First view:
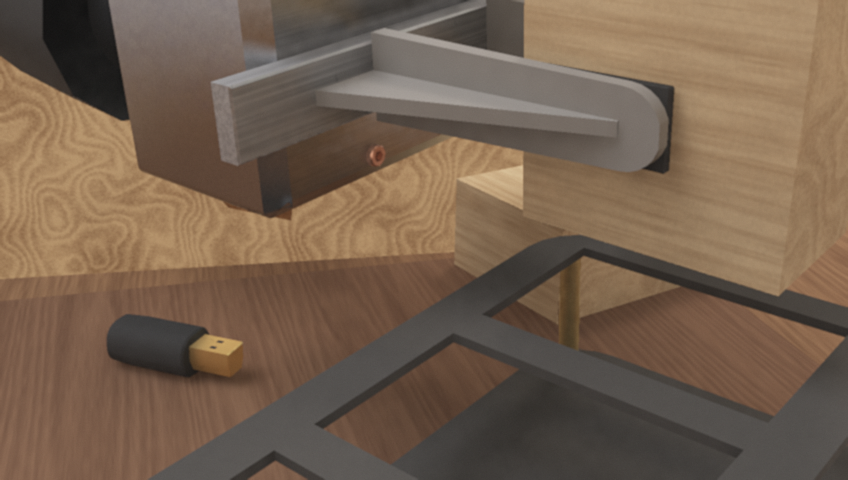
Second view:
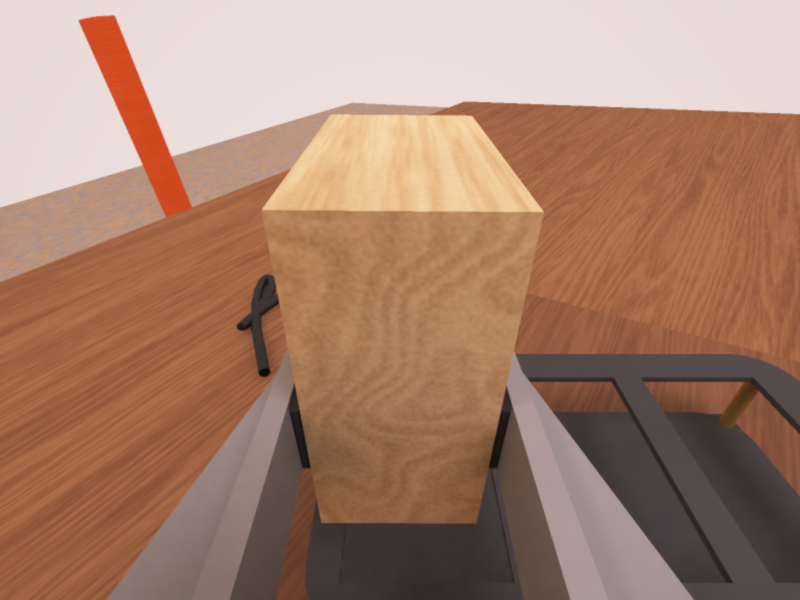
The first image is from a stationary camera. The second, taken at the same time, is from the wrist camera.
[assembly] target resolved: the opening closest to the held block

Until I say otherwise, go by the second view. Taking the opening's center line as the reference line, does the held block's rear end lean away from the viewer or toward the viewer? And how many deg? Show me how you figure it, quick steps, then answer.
If it were straight, the held block would be seen about 39° from end-on
It's seen about 40° from end-on
Its rear end leans 40 - 39 = 1° away from the viewer, so its leading end points toward the viewer
=> 1° away
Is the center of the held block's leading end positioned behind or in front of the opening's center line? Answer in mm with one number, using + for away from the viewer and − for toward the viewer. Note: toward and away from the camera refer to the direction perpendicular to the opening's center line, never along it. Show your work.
The second view: leading end at (399, 415), opening at (421, 457)
The first view: leading end at (679, 224), opening at (661, 321)
Let g be the gap along the axis, d the offset away from the second view's camera, and s the offset to the right in the second view
s ≈ -6.1 mm
In the second view it looks 9.7 mm out along the axis: 0.56 g + 0.83 d + 0.04 s = 9.7
In the first view it looks 19.6 mm out along the axis: 0.87 g - 0.25 d - 0.44 s = 19.6
Solving: g = 19.2 mm, d = -1.0 mm
=> -1.0
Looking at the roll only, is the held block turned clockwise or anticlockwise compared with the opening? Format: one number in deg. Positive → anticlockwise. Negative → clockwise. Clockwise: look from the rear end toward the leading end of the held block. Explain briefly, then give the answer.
Across its leading end, its midline runs from (338, 414) to (460, 415)
Matched to the opening, that would run from (338, 414) to (460, 415)
So it's rolled about 0°
=> 0
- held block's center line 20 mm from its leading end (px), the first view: (687, 130)
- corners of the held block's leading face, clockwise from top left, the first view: (522, 216), (603, 169), (845, 232), (778, 296)
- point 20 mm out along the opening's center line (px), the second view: (423, 411)
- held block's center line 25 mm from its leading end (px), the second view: (399, 339)
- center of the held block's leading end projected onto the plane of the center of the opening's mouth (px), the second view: (399, 460)
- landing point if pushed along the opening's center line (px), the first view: (673, 308)
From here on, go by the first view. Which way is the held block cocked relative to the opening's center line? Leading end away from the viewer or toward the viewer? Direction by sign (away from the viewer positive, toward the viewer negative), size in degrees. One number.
1
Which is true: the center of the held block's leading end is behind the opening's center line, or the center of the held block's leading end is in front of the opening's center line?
behind
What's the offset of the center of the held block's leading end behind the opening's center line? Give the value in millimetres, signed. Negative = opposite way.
5.9
